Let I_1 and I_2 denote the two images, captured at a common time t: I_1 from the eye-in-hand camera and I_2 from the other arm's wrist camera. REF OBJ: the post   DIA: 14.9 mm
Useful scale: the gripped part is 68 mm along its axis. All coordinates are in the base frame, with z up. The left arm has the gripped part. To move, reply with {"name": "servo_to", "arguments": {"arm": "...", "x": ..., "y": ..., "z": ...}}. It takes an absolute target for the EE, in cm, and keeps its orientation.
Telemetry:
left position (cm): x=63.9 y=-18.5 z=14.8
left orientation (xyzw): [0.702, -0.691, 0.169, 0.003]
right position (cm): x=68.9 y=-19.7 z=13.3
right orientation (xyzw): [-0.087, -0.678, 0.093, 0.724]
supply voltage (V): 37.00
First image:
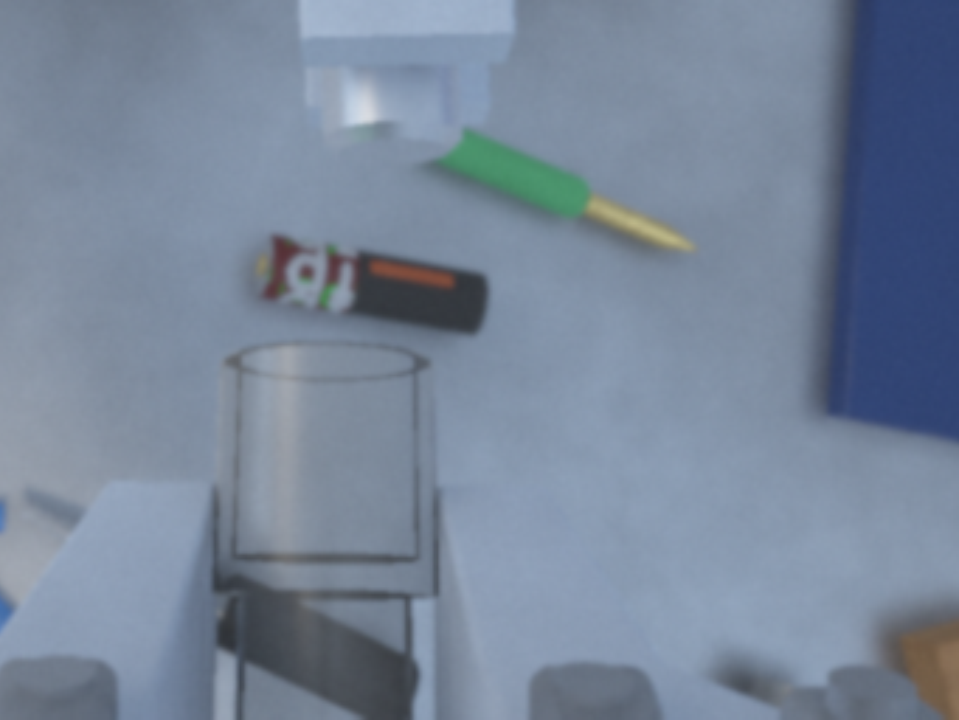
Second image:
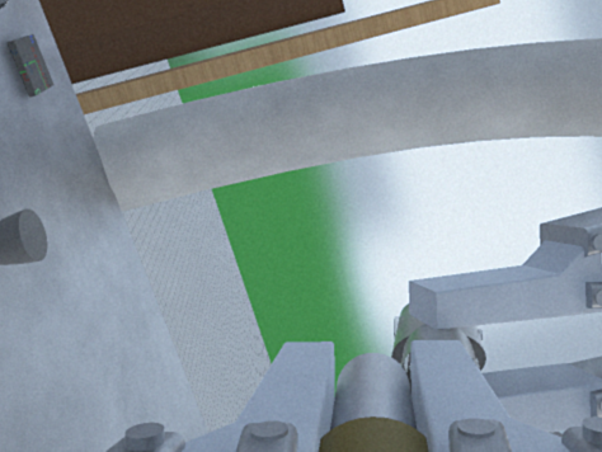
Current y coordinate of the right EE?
-19.7
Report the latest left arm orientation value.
[0.702, -0.691, 0.169, 0.003]
